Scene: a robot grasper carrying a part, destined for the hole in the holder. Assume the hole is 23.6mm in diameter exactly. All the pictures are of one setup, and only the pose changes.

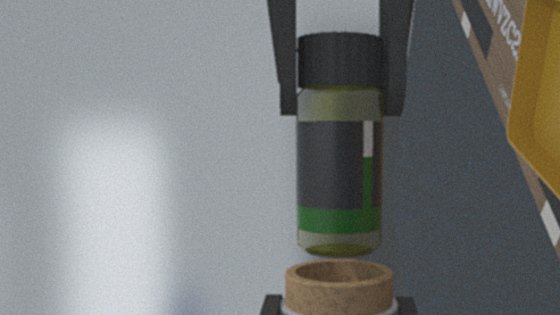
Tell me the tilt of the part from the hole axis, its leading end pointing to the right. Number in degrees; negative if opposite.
0
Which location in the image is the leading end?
[339, 250]
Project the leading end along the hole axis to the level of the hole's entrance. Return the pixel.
[339, 270]
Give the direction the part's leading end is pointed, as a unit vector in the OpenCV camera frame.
[0.00, 0.99, 0.16]

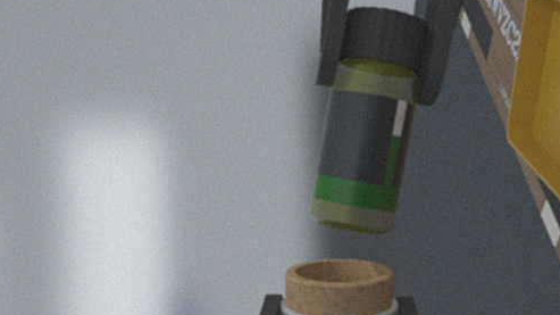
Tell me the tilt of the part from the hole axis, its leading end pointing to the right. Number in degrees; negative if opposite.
-10
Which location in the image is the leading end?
[349, 227]
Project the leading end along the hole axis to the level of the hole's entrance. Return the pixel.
[349, 270]
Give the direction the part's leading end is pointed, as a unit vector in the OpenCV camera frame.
[-0.17, 0.98, 0.09]

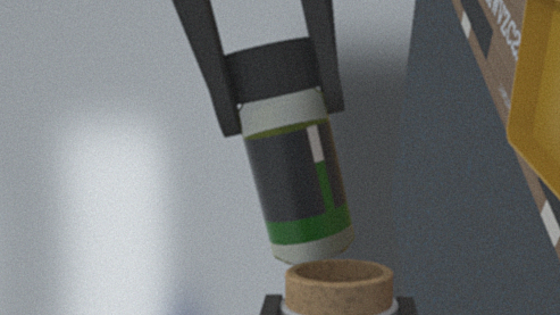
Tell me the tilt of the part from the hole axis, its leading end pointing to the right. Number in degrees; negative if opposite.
+13
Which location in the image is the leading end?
[315, 251]
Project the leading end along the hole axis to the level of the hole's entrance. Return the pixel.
[315, 269]
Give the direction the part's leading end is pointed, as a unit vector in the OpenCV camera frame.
[0.21, 0.94, 0.26]

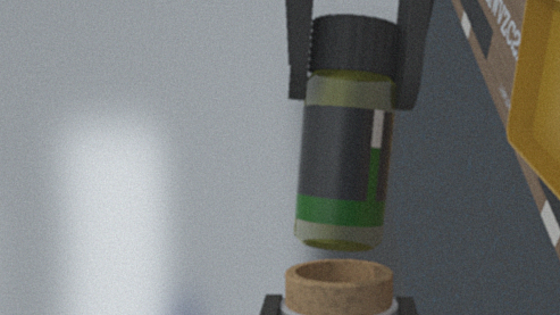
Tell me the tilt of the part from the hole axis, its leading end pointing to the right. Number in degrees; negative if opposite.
-5
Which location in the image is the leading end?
[337, 244]
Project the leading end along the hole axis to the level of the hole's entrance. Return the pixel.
[336, 277]
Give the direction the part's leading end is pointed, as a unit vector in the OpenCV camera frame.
[-0.09, 0.99, 0.12]

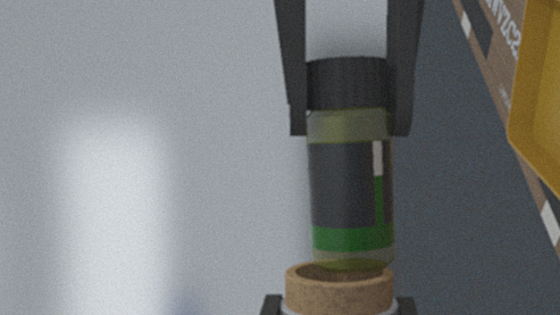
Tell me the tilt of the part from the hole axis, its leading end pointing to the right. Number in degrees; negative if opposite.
+3
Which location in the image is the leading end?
[353, 265]
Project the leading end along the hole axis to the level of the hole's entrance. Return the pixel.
[353, 267]
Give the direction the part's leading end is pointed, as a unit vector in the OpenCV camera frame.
[0.04, 0.99, 0.16]

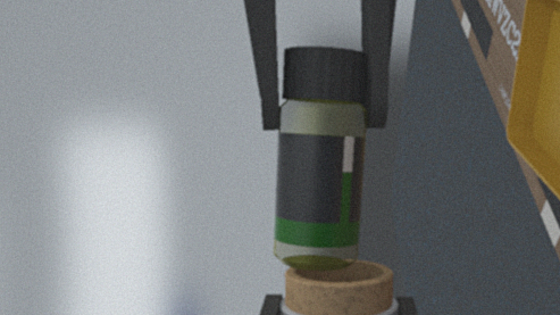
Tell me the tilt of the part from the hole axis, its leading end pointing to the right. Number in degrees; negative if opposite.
-3
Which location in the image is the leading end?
[315, 262]
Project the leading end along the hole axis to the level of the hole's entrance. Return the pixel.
[315, 270]
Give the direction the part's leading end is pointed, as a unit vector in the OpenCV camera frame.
[-0.06, 0.99, 0.15]
